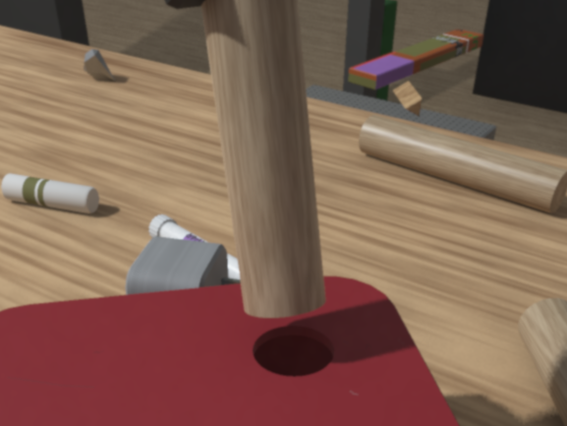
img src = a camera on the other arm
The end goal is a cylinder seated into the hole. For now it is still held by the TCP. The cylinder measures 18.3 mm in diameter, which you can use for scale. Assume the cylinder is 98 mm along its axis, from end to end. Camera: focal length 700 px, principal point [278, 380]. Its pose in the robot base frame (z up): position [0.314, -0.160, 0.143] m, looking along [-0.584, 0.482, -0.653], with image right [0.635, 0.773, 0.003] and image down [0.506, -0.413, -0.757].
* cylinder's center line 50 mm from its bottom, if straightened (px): [287, 69]

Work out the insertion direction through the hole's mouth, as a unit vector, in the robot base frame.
[0.00, 0.00, -1.00]

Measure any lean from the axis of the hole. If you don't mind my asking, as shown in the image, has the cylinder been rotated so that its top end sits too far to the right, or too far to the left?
Its top end sits 7° too far to the left.

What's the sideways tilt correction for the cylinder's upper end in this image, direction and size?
Right, 7°
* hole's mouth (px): [293, 350]

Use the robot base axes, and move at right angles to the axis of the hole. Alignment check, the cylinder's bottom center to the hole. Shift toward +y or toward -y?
-y

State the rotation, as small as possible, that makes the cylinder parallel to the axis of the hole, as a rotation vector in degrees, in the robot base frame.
[6, 18, 0]
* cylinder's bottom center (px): [284, 304]
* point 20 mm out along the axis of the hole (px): [295, 275]
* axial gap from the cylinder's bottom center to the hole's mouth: 10.0 mm
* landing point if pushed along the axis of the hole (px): [284, 340]
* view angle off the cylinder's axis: 73°

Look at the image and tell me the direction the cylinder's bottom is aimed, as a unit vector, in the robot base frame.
[0.31, -0.10, -0.95]
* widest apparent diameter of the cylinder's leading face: 82 px
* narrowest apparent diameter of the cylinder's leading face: 24 px

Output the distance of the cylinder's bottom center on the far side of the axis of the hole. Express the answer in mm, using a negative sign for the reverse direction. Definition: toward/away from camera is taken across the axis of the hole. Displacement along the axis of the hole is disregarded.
+3.7

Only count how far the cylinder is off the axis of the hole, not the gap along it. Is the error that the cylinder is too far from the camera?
Yes
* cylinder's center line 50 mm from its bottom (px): [256, 59]

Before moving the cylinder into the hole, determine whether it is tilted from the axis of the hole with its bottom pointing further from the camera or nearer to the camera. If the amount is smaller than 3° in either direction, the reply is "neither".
nearer
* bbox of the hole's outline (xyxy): [252, 325, 334, 376]
